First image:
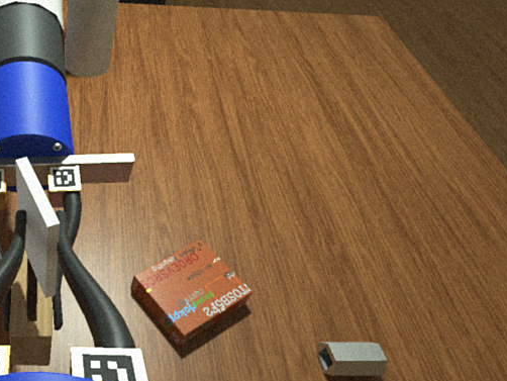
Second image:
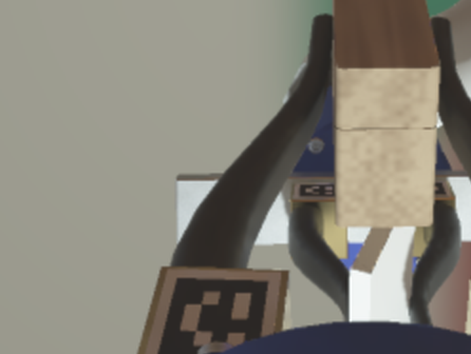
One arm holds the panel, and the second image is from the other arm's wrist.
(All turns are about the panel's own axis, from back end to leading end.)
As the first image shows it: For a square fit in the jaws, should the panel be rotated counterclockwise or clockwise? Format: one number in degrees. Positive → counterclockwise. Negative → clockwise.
-22
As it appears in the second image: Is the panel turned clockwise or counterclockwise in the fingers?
clockwise
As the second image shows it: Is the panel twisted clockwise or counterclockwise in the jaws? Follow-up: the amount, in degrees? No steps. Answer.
22° clockwise
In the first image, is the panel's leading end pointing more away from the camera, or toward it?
away
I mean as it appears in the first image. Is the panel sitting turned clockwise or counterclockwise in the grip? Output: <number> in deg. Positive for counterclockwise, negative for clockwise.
22
